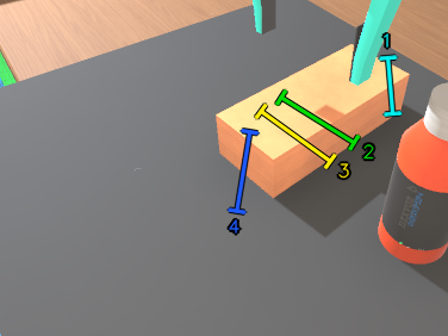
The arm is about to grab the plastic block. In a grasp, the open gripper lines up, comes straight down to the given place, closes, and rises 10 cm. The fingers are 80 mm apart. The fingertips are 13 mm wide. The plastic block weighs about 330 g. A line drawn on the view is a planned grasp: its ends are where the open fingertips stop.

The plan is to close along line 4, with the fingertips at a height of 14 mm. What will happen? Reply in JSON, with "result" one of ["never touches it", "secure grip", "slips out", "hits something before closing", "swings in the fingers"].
{"result": "hits something before closing"}
